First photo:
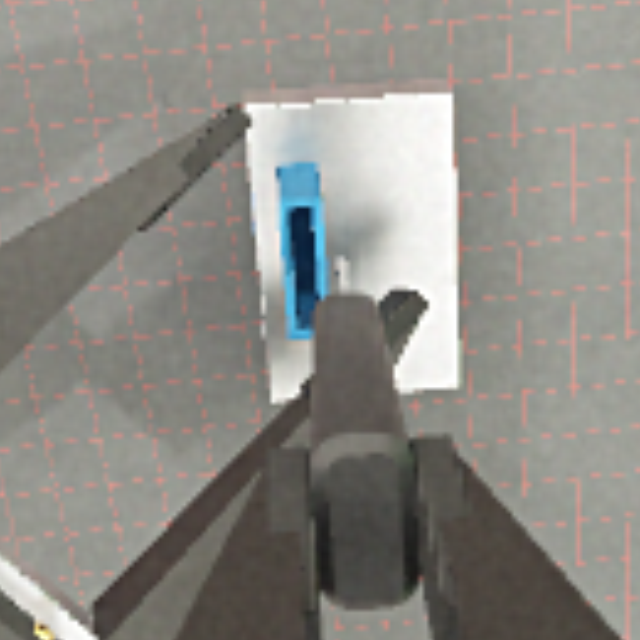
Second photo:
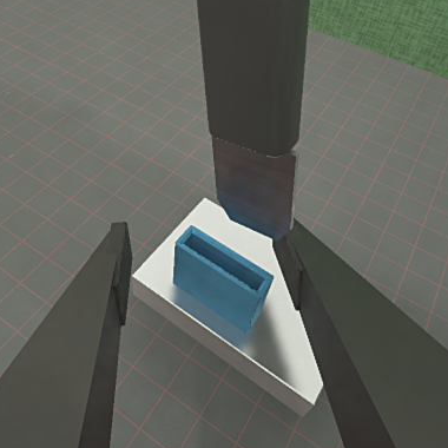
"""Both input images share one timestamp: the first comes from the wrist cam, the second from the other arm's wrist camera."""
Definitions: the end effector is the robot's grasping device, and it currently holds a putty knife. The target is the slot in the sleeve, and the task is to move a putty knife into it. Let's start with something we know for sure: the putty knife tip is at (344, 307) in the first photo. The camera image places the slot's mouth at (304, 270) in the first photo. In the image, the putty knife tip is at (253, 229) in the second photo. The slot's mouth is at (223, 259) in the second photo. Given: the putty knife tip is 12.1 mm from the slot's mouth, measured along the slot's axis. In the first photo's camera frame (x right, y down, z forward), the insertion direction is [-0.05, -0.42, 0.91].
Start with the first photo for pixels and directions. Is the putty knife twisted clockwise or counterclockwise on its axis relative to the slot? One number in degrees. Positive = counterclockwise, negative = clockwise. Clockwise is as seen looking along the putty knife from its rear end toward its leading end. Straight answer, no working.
0
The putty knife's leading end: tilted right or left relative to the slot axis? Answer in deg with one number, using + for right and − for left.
1
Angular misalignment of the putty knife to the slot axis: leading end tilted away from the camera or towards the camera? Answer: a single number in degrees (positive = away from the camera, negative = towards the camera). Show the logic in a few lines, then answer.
If it were straight, the putty knife would be seen about 23° from end-on
It's seen about 13° from end-on
Its rear end leans 23 - 13 = 10° towards the camera, so its leading end points away from the camera
Answer: 10
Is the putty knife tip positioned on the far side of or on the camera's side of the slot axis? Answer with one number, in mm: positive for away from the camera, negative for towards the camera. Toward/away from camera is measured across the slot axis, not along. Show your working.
The first photo: leading end at (344, 307), slot at (304, 270)
The second photo: leading end at (253, 229), slot at (223, 259)
Let g be the gap along the axis, d the offset away from the first photo's camera, and s the offset to the right in the first photo
s ≈ 7.9 mm
In the first photo it looks 8.6 mm out along the axis: 0.37 g + 0.93 d - 0.04 s = 8.6
In the second photo it looks 11.2 mm out along the axis: 0.53 g - 0.3 d + 0.79 s = 11.2
Solving: g = 12.1 mm, d = 4.8 mm
Answer: 4.8
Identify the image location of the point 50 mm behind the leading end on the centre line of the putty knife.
(350, 370)
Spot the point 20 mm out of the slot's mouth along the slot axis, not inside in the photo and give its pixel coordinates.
(307, 305)
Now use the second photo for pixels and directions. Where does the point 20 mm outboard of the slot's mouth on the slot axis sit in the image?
(231, 223)
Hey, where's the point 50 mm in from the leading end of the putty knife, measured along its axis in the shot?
(252, 94)
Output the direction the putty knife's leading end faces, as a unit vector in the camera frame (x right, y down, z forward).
[0.10, 0.72, 0.68]
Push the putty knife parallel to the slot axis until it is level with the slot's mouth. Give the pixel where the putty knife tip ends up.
(247, 250)
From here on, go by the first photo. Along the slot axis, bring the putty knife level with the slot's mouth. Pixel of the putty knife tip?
(341, 286)
